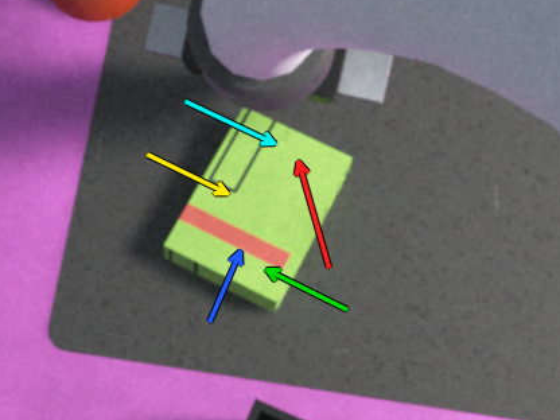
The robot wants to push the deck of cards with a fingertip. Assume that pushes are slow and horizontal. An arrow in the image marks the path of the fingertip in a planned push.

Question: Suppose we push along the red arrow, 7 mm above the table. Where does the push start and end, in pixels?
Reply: From (328, 266) to (298, 162)

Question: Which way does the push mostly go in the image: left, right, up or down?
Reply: up

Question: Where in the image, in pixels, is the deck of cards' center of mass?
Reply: (258, 207)

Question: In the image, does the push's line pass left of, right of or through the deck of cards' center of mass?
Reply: Right of it

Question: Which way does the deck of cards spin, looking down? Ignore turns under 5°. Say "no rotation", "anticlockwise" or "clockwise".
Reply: anticlockwise
